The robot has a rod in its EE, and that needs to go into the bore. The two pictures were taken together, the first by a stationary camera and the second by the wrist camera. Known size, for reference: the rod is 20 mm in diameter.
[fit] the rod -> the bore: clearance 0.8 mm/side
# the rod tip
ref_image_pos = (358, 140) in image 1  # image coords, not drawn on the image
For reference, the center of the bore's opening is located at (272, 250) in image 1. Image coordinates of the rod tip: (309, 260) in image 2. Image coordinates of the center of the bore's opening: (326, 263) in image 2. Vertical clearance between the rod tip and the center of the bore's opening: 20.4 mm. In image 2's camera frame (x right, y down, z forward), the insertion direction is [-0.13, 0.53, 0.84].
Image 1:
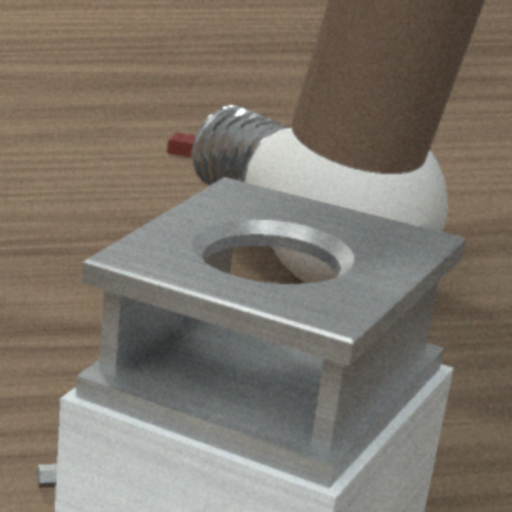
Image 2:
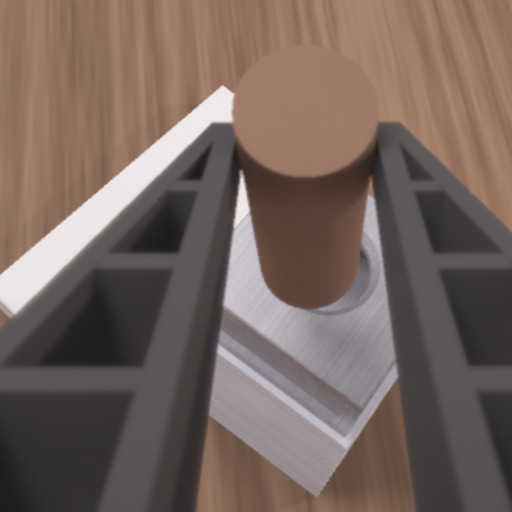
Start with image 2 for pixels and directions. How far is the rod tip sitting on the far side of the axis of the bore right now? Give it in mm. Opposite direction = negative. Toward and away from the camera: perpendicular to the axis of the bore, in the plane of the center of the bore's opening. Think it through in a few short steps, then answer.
Image 2: tip at (309, 260), bore at (326, 263)
Image 1: tip at (358, 140), bore at (272, 250)
Let g be the gap along the axis, d the offset away from image 2's camera, and s the offset to the right in image 2
s ≈ -3.6 mm
In image 2 it looks -0.6 mm out along the axis: 0.44 g + 0.9 d + 0.02 s = -0.6
In image 1 it looks 17.1 mm out along the axis: 0.92 g + 0.02 d + 0.39 s = 17.1
Solving: g = 20.3 mm, d = -10.5 mm
So: -10.5
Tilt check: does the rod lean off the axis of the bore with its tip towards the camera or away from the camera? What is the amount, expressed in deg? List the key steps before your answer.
If it were straight, the rod would be seen about 26° from end-on
It's seen about 17° from end-on
Its upper end leans 26 - 17 = 9° towards the camera, so its tip points away from the camera
So: 9° away
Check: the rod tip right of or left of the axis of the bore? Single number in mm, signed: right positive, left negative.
-3.6
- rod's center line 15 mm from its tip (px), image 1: (390, 44)
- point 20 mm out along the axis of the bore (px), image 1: (288, 127)
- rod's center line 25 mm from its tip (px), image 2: (308, 218)
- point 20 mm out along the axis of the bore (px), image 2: (338, 223)
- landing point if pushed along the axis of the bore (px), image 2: (298, 299)
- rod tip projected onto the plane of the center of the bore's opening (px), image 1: (338, 268)
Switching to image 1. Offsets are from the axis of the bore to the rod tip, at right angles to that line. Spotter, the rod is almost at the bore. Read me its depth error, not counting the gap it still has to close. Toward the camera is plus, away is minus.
+3.9 mm
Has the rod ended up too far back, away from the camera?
No
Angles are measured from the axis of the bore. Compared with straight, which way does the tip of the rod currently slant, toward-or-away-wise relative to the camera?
Away from the camera
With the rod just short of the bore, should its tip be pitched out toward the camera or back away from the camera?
Out toward the camera
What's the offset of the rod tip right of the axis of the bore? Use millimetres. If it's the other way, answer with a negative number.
10.3
